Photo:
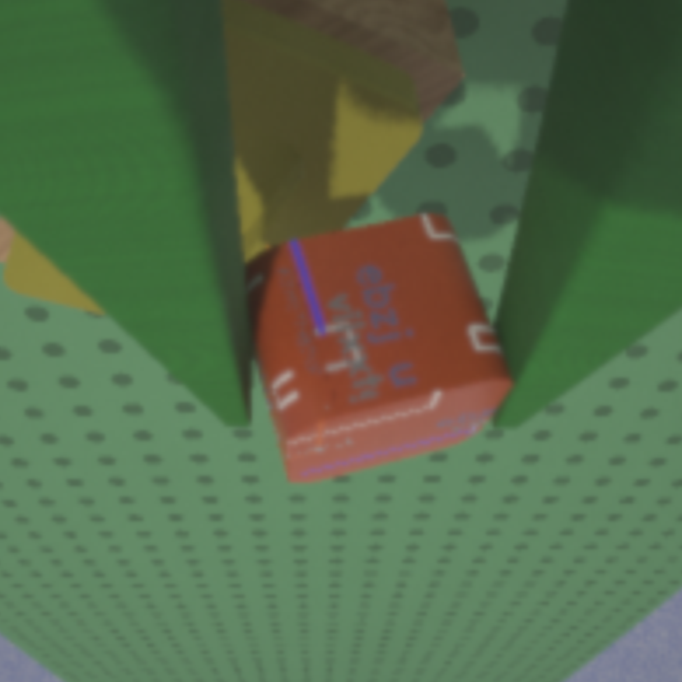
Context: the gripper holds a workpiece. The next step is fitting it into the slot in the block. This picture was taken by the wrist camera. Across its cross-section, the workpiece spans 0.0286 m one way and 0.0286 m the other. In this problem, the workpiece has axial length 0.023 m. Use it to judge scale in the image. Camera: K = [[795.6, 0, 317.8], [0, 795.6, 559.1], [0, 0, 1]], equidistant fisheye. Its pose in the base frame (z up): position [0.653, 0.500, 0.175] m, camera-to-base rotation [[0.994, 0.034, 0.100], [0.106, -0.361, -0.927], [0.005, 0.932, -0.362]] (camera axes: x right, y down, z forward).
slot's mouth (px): (180, 189)
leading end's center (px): (343, 281)
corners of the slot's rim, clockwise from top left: (114, 81), (322, 154), (233, 278), (57, 227)
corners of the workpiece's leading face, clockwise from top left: (236, 253), (459, 206), (424, 304), (248, 346)
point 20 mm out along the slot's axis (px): (166, 286)
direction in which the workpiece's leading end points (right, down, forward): [-0.27, -0.95, 0.12]
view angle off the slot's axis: 43°
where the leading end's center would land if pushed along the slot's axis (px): (340, 192)
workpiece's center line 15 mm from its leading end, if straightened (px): (346, 368)
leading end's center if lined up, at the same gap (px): (168, 278)
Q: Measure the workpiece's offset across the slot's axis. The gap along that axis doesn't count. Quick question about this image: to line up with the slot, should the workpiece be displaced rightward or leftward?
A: It should be displaced leftward.
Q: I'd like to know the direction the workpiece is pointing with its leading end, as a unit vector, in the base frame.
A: [-0.29, 0.20, -0.94]
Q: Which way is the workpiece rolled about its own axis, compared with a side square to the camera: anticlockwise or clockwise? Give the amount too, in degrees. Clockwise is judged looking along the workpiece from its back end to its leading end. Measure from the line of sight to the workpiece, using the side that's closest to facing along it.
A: 12° clockwise
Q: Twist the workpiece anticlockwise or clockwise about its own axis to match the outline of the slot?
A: clockwise
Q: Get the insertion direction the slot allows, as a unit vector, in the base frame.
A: [0.00, 0.00, -1.00]
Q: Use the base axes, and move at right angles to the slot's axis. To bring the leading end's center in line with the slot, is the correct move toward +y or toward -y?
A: -y
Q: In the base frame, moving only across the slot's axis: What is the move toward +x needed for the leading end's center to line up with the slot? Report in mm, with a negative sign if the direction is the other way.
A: -24.3
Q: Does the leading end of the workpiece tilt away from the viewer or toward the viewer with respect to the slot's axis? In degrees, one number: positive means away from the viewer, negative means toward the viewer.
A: -12
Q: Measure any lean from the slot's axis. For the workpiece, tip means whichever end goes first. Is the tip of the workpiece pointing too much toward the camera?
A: Yes
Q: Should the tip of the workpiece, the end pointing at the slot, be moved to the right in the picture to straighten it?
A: Yes
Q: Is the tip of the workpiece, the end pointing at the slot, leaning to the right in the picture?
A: No
